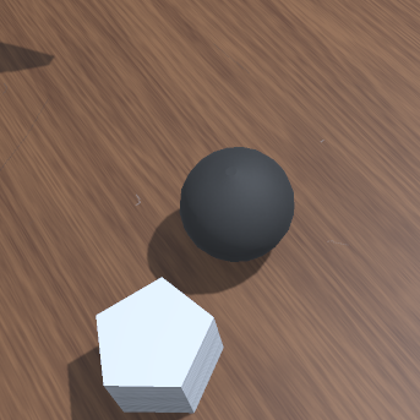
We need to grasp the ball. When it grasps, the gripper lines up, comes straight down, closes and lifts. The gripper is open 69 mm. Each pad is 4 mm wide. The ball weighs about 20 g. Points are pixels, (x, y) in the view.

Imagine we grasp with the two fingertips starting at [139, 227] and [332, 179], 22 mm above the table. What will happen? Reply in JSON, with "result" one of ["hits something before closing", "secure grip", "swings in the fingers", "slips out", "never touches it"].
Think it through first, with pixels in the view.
Way in: clear.
The fingers overlap it by 18 mm from their tips.
Width at the pads: 39 mm
Once gripped, the pads press on it about 10° from head-on.
Weight: about 20 g
Center of mass: [237, 204], 2 mm horizontally from the middle of where it's gripped
The pads can hold that.
Answer: {"result": "secure grip"}
